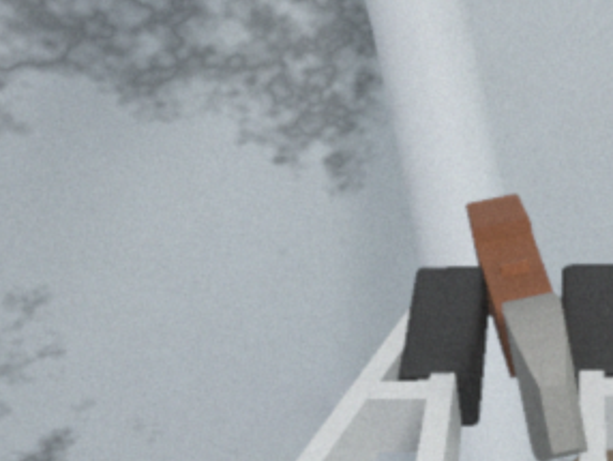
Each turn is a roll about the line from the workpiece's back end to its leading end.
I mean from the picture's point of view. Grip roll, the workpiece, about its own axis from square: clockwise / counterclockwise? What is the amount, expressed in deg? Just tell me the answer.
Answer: 9° counterclockwise
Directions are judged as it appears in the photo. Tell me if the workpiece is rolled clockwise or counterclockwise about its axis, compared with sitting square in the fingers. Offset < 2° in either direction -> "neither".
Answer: Counterclockwise
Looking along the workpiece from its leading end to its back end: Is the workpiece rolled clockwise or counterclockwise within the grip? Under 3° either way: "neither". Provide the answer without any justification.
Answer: Clockwise
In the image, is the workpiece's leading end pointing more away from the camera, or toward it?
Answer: Away
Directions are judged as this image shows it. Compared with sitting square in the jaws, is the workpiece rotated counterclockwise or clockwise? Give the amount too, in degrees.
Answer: 9° counterclockwise
